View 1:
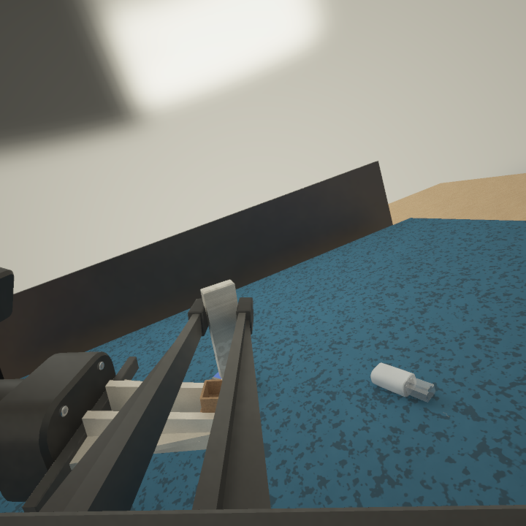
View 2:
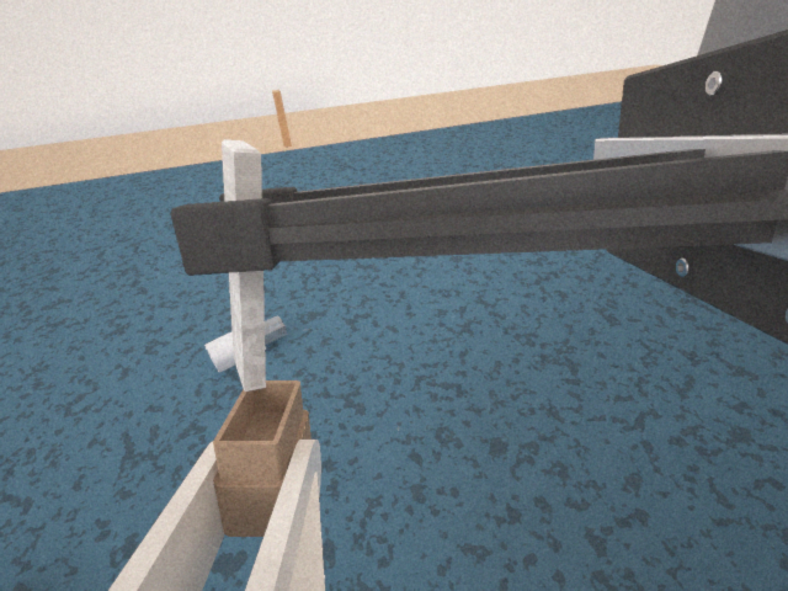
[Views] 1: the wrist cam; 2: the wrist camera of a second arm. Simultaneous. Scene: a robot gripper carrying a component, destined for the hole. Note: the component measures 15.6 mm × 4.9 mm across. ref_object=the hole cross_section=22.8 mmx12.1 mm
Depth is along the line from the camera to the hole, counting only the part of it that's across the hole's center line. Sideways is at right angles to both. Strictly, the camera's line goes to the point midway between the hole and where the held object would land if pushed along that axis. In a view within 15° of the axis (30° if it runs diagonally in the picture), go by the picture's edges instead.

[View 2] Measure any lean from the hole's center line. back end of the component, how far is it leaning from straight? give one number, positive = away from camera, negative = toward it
-4°

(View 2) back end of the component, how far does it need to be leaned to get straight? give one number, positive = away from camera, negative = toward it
+4°

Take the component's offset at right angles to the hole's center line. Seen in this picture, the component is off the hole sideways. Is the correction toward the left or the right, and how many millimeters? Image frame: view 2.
Toward the right, 2 mm

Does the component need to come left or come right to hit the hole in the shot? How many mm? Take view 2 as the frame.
Right, 2 mm

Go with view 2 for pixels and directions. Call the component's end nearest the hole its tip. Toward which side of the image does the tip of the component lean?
Left

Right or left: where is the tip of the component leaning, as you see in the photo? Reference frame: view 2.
left

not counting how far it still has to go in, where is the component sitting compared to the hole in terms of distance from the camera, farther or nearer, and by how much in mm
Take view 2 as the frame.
farther, 6 mm

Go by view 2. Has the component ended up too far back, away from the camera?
Yes

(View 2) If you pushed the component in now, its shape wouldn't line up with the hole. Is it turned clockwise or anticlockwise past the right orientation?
It's turned anticlockwise past it.

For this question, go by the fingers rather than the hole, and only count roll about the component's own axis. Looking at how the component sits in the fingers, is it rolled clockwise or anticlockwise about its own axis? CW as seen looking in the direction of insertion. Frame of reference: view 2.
Anticlockwise

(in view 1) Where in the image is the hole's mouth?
[225, 388]

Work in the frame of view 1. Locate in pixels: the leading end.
[234, 372]

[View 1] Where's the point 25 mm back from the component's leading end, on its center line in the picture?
[227, 336]

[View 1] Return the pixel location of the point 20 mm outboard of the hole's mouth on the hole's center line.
[221, 357]

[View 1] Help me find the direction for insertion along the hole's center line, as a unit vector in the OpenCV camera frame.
[0.06, 0.95, 0.32]

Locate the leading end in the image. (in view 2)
[248, 373]

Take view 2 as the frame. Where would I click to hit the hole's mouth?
[261, 409]

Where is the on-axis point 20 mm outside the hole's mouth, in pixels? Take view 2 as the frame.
[251, 337]

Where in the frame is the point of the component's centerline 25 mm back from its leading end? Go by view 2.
[245, 283]

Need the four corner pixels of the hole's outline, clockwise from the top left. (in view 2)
[251, 383], [295, 383], [273, 440], [219, 440]

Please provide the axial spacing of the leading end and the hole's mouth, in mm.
7 mm

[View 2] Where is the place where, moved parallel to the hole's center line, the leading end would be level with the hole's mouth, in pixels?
[252, 396]

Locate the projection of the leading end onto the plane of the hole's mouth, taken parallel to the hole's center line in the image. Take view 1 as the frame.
[235, 382]

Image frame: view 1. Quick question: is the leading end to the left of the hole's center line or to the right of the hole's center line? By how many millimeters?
Right, 6 mm

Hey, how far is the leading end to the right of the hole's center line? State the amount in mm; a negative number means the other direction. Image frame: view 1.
6

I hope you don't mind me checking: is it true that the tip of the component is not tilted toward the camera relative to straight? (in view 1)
Yes

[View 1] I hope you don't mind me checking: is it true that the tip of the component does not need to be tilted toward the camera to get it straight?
No
